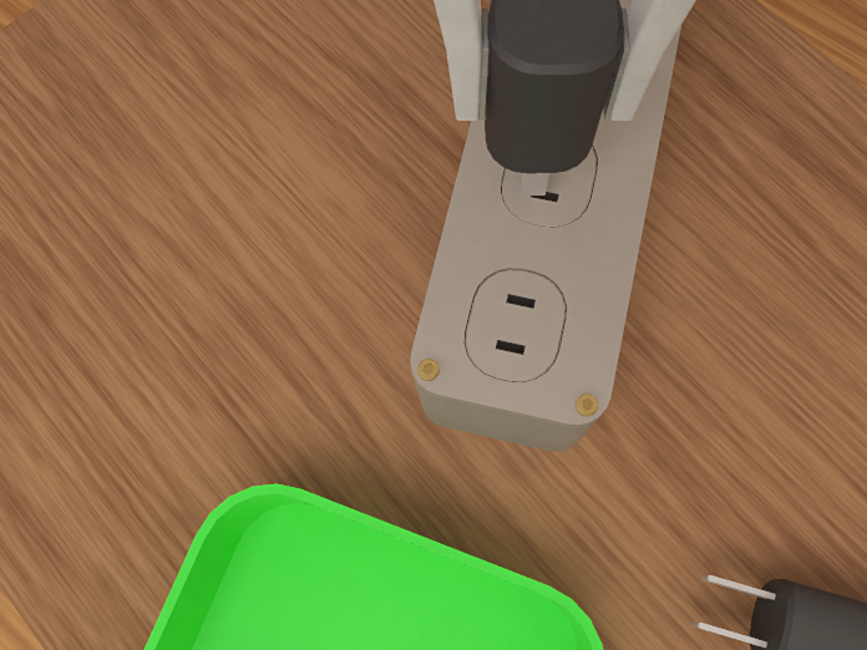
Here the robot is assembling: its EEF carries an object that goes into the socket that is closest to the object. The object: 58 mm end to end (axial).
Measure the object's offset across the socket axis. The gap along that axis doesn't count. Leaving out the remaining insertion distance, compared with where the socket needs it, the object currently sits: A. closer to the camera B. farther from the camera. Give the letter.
A
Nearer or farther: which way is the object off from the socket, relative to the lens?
Nearer
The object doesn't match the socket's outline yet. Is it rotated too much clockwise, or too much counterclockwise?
It's rotated too much counterclockwise.
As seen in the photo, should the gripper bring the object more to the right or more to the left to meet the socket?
It should bring it more to the right.
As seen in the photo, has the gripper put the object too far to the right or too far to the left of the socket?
It has put it too far to the left.
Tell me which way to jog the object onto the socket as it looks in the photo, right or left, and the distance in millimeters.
Right, 5 millimeters
